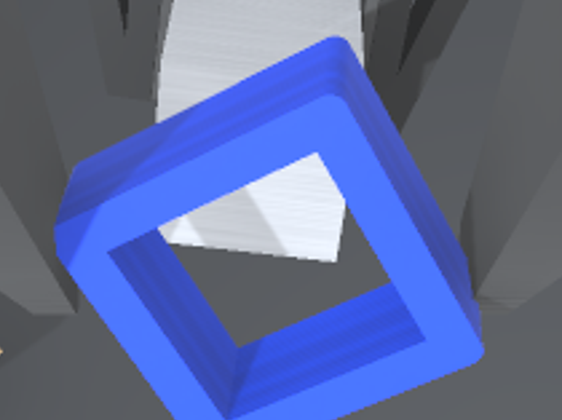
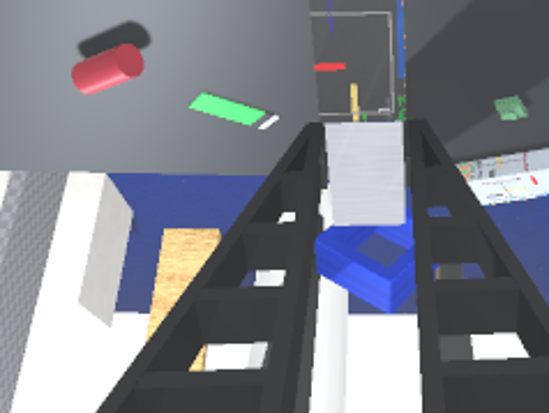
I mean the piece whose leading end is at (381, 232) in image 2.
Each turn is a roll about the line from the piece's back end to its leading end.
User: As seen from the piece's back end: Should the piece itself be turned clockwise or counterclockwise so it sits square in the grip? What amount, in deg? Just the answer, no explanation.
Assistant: Clockwise, 29 degrees

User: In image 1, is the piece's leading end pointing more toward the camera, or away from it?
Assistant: Away

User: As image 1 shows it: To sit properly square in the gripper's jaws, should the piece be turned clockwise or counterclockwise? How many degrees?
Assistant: Clockwise, 29 degrees

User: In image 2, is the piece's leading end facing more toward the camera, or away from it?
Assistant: Toward

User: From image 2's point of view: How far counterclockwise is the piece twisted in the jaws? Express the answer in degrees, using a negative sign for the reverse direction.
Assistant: -29
